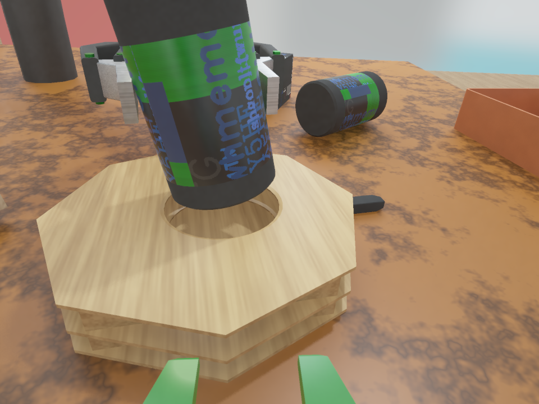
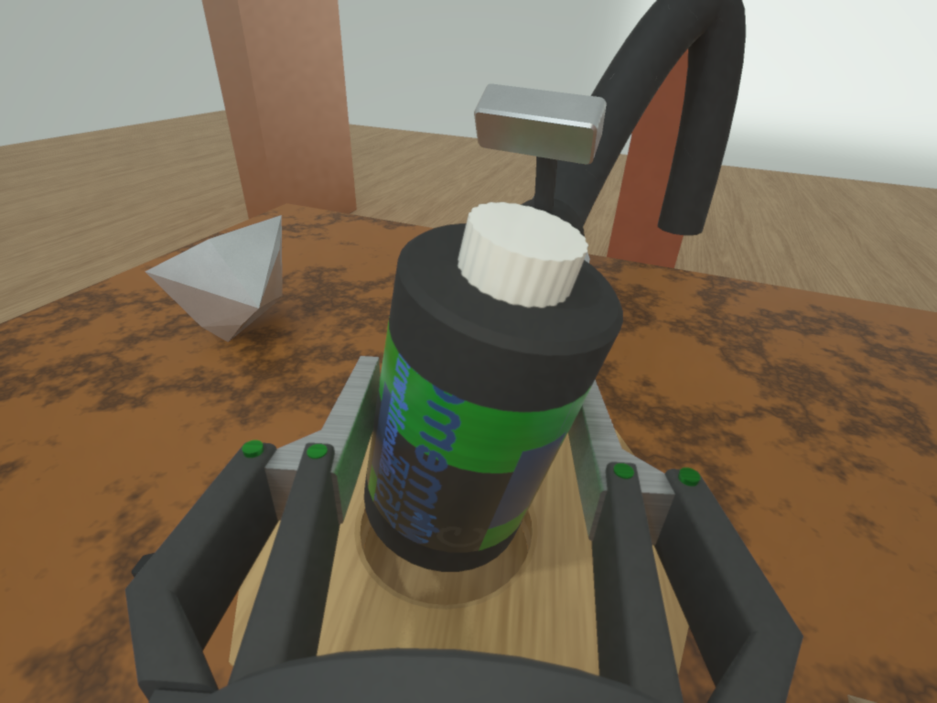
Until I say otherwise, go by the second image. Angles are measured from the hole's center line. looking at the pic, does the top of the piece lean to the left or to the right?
right

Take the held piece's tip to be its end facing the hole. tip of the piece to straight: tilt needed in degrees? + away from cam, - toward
-5°

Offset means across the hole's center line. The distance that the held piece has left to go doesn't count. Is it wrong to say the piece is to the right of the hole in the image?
Yes

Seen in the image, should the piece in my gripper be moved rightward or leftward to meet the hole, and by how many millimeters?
Rightward, 2 mm

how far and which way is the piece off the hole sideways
2 mm left
